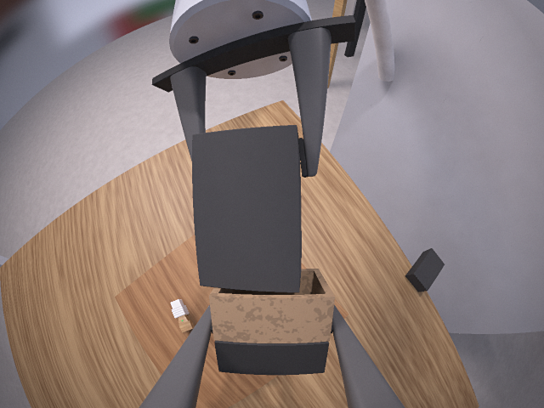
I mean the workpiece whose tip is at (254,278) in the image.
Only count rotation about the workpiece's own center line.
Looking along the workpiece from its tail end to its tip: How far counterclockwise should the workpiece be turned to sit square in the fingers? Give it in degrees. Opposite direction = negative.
-9
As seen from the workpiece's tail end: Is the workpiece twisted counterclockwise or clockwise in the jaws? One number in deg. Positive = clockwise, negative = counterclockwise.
-9
